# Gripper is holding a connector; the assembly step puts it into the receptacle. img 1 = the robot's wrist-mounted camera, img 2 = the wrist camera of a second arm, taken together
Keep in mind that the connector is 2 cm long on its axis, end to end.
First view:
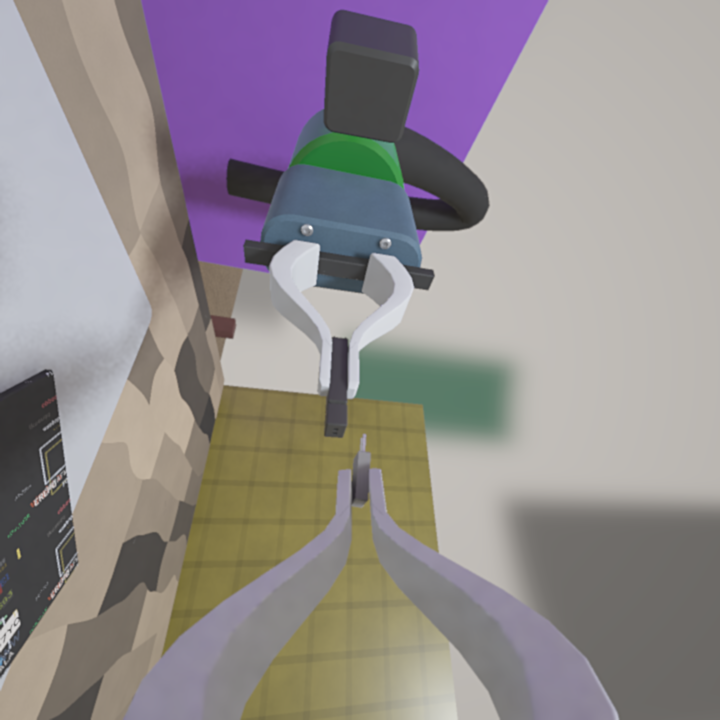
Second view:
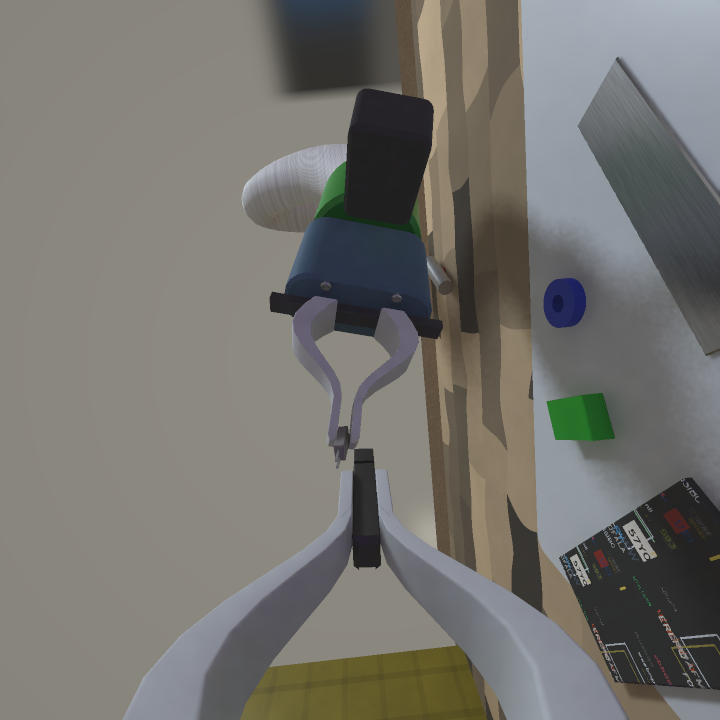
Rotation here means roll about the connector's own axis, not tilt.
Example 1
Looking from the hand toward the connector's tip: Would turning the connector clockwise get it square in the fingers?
no
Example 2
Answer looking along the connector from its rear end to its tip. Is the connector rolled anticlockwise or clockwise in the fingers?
clockwise
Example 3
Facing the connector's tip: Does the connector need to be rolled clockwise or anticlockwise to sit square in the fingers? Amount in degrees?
clockwise, 16°
